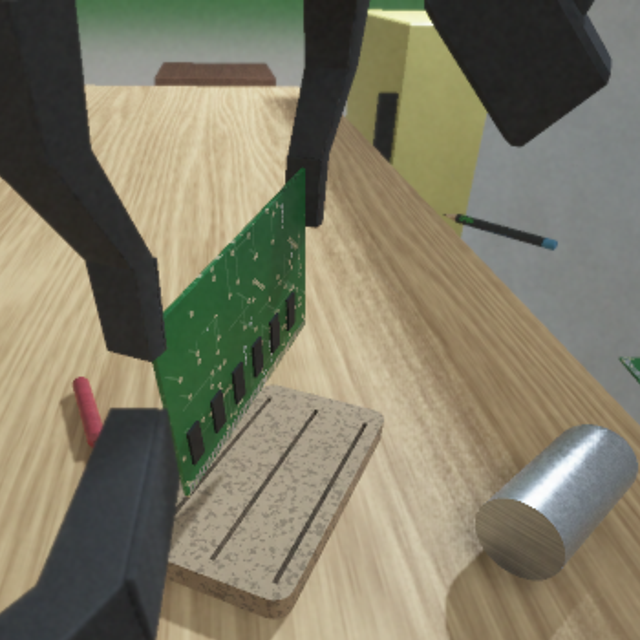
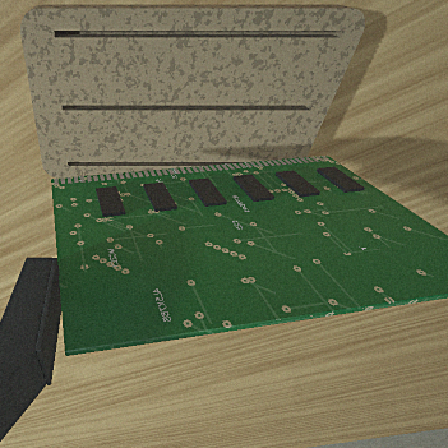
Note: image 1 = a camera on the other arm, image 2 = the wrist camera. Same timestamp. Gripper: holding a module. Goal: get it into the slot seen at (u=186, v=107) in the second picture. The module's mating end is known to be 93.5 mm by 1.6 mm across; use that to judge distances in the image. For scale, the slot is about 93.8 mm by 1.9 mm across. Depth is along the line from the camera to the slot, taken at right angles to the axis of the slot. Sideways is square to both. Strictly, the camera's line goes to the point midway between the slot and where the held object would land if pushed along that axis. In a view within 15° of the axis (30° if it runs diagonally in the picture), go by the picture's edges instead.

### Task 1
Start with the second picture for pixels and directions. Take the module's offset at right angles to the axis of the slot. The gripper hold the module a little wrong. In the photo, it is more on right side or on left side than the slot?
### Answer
Left side
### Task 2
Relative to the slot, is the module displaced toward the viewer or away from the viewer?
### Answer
Away from the viewer
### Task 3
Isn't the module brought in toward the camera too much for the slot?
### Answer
No
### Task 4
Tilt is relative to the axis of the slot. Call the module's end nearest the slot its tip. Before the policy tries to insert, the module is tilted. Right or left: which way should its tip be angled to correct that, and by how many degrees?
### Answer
Right, 9.1 degrees
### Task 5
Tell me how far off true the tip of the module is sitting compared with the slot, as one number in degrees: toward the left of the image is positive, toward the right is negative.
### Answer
9.1°
